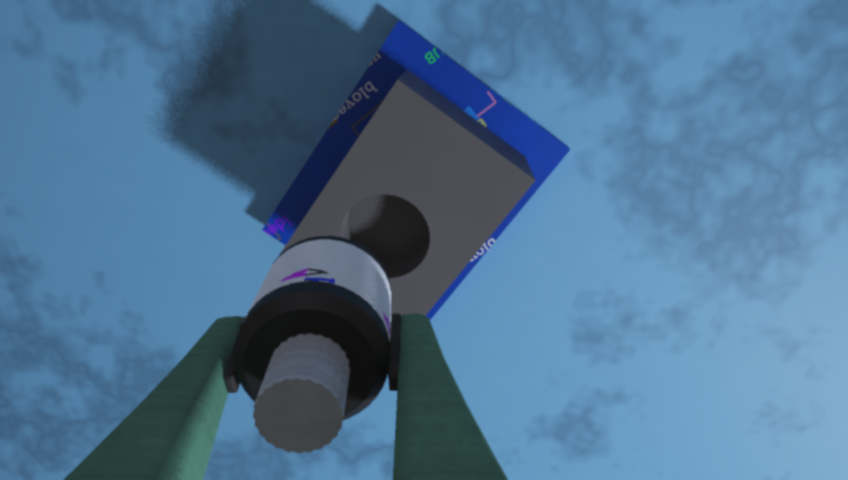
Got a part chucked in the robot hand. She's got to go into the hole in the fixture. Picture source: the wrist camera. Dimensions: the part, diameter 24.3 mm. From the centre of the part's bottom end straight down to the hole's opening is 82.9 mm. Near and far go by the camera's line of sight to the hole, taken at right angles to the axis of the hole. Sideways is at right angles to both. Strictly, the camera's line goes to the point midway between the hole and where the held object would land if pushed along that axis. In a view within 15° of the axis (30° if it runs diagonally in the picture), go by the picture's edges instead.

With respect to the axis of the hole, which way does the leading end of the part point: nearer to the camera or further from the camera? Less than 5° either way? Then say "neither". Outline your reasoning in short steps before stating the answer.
Leading end at (329, 289)
30 mm back along its center line: (308, 374)
If it were straight, that would be at (289, 375)
The difference has a component of 6.7 px nearer to the camera
At about 5.54 px/mm, that's 6.7 / 5.54 = 1.2 mm
Its tail end leans asin(1.2 / 30) = 2° that way, so its leading end points further from the camera
So: neither
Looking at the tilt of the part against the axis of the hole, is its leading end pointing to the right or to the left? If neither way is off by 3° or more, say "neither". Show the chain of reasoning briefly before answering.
Leading end at (329, 289)
30 mm back along its center line: (308, 374)
If it were straight, that would be at (289, 375)
The difference has a component of 17.5 px to the right
At about 6.65 px/mm, that's 17.5 / 6.65 = 2.6 mm
Its tail end leans asin(2.6 / 30) = 5° that way, so its leading end points to the left
So: Left
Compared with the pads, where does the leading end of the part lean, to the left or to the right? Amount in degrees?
3° left
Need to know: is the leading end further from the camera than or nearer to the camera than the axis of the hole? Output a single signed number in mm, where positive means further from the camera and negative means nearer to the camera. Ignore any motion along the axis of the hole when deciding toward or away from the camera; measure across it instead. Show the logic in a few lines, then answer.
Leading end at (329, 289), hole at (385, 237)
Gap along the axis ≈ 82.9 mm
Pushed straight in, it lands at (381, 180)
Its miss has a component of 51.9 px nearer to the camera
Scale that way ≈ 2.85 px/mm
Offset = 51.9 / 2.85 = 18.2 mm
So: -18.2
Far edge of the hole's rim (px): (370, 275)
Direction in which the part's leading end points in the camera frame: [-0.04, -0.35, 0.94]
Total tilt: 6°
